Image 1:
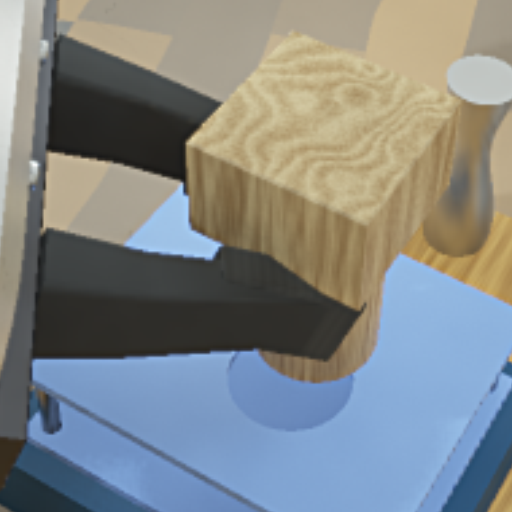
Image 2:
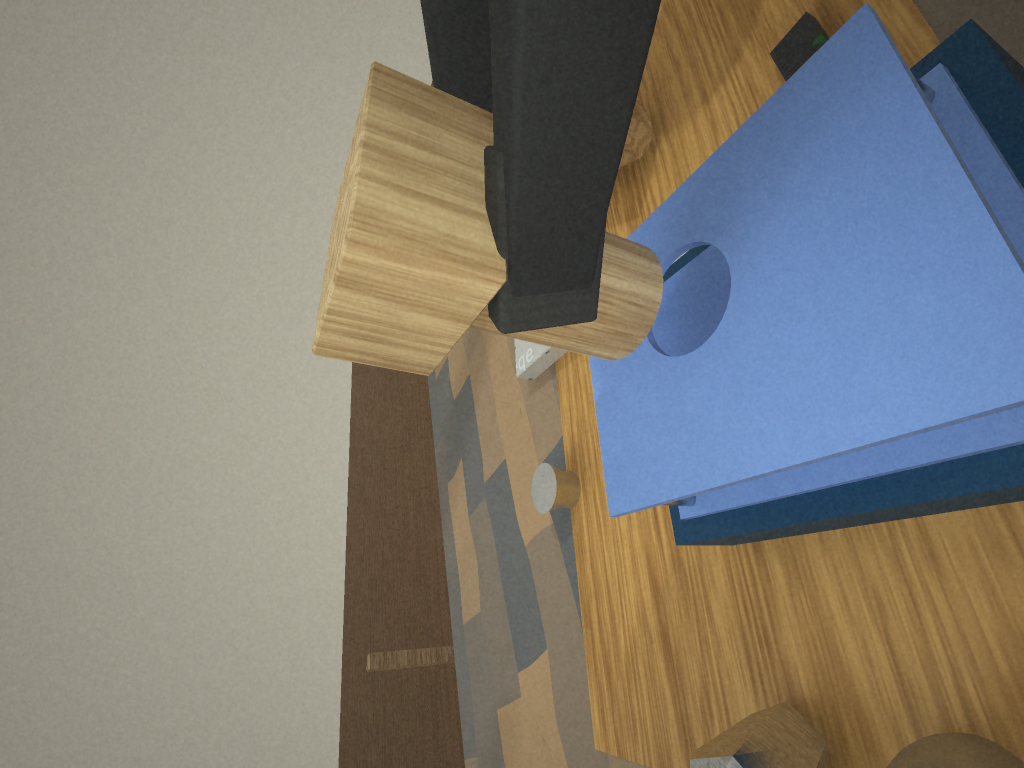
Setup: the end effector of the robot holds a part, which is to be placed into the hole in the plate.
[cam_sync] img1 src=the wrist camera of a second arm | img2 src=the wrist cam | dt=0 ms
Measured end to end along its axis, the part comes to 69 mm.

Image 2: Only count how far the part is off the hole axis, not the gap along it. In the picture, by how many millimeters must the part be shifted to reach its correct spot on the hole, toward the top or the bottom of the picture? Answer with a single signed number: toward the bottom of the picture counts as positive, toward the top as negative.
-5.0 mm
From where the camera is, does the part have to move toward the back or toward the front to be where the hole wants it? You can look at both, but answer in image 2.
front
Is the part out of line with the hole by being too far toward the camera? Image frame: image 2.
No
